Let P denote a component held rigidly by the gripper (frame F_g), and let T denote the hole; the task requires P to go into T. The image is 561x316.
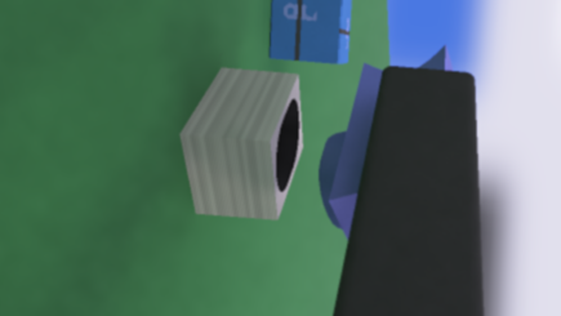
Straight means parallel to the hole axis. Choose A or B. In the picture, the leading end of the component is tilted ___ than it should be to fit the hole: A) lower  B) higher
A
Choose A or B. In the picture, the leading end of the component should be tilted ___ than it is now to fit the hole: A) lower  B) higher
B
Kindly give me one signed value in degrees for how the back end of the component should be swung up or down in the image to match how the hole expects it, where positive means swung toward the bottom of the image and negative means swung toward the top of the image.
+15°
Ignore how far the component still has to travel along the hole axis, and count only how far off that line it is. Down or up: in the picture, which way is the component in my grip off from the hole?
down
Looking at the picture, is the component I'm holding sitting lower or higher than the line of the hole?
lower
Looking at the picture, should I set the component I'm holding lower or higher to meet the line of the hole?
higher
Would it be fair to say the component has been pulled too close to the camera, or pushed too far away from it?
pulled
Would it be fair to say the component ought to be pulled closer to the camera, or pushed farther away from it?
pushed
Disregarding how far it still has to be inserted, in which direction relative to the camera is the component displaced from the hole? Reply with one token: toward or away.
toward
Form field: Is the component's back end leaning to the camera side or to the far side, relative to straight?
The back end leans 12° to the camera side.
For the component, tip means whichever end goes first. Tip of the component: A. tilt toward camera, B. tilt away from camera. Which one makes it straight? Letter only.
A
